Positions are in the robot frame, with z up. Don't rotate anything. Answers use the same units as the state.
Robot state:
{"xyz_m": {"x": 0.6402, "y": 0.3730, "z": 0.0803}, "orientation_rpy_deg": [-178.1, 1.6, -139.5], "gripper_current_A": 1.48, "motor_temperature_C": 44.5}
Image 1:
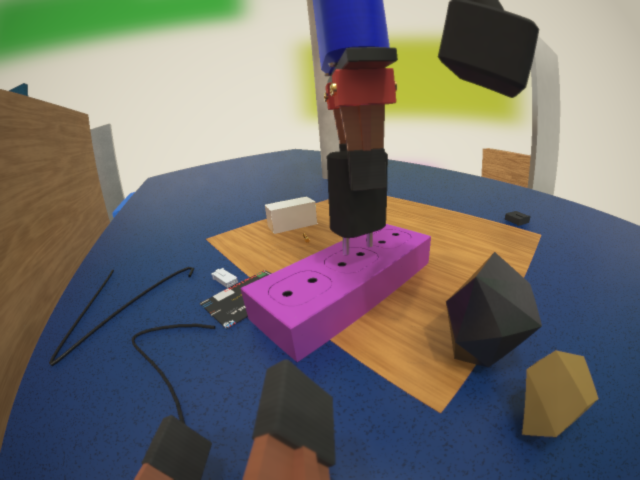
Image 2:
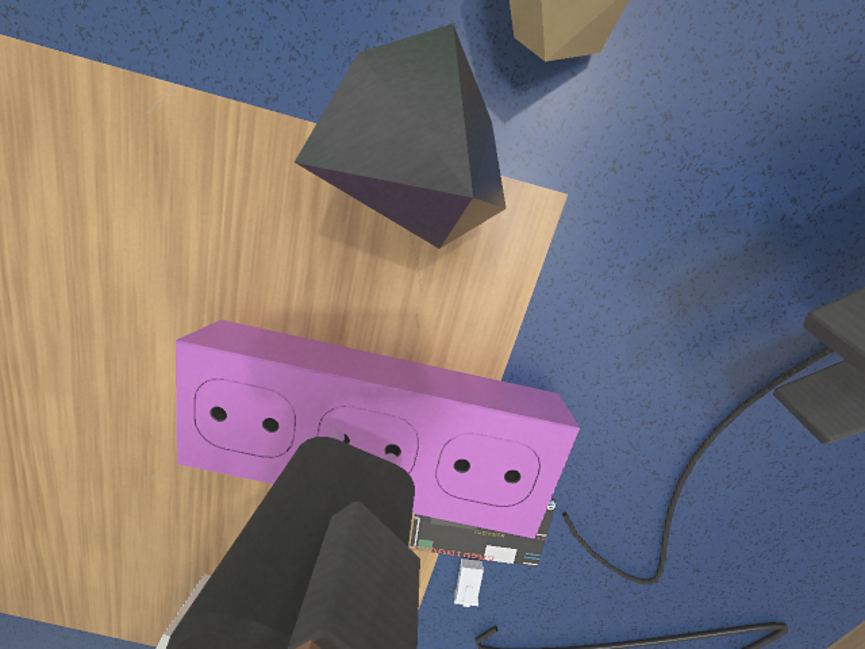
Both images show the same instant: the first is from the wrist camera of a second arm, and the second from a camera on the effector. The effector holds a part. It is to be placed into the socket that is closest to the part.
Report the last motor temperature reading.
44.5 C
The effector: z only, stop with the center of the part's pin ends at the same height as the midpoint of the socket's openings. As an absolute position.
{"x": 0.6402, "y": 0.3730, "z": 0.0715}
